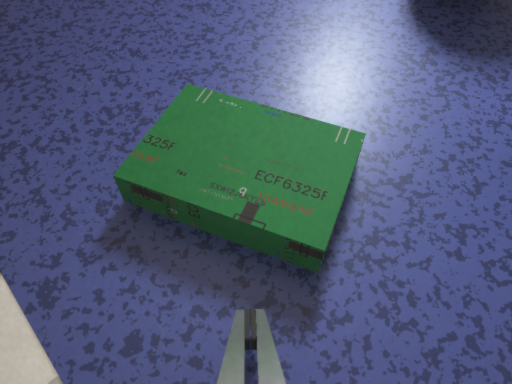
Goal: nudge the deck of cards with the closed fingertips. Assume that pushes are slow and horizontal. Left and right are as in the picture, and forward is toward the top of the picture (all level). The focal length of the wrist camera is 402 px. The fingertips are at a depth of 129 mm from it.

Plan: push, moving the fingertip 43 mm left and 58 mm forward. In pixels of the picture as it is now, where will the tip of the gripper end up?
(146, 173)

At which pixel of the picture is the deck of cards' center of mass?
(245, 167)

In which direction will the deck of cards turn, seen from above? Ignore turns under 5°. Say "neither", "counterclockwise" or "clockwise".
clockwise

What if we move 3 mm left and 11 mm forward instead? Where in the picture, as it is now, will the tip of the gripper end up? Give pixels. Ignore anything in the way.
(241, 280)

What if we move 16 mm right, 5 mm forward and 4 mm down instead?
(298, 304)

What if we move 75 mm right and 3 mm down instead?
(478, 317)

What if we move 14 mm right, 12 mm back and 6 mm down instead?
(295, 358)
